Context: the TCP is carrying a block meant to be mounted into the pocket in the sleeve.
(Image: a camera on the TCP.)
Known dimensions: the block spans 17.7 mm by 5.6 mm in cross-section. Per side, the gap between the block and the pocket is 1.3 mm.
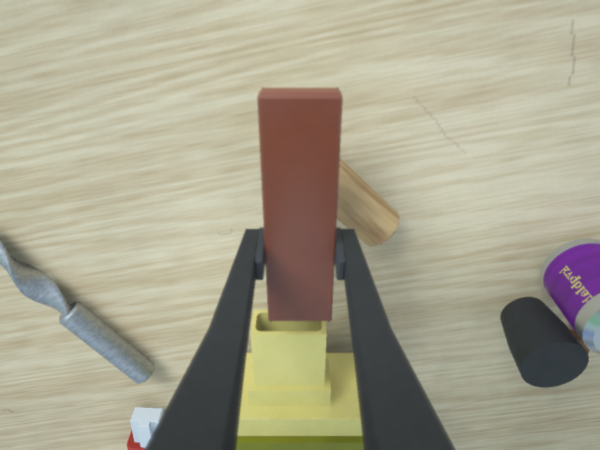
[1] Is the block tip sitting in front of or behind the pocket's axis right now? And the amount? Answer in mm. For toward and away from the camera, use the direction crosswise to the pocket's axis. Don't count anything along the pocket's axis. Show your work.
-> Tip at [299, 316], pocket at [288, 321]
Gap along the axis ≈ 9.7 mm
Pushed straight in, it lands at [299, 341]
Its miss has a component of 19.6 px toward the viewer
Scale that way ≈ 2.4 px/mm
Offset = 19.6 / 2.4 = 8.2 mm
=> 8.2 mm in front
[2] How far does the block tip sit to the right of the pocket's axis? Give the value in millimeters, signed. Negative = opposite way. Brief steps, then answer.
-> Tip at [299, 316], pocket at [288, 321]
Gap along the axis ≈ 9.7 mm
Pushed straight in, it lands at [299, 341]
Its miss has a component of 10.9 px to the right
Scale that way ≈ 3.31 px/mm
Offset = 10.9 / 3.31 = 3.3 mm
=> 3.3
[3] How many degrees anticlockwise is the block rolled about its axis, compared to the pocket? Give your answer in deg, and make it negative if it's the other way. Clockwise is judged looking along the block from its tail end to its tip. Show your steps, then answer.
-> Across its tip, its midline runs from [271, 316] to [328, 316]
Matched to the pocket, that would run from [271, 316] to [328, 316]
So it's rolled about 0°
=> 0
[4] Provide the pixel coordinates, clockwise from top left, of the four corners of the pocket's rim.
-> [257, 312], [321, 312], [322, 331], [254, 331]
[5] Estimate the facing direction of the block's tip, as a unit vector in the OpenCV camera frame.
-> [0.00, 0.85, 0.53]
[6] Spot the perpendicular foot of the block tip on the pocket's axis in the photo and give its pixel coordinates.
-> [288, 297]
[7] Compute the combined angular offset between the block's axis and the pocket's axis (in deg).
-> 0
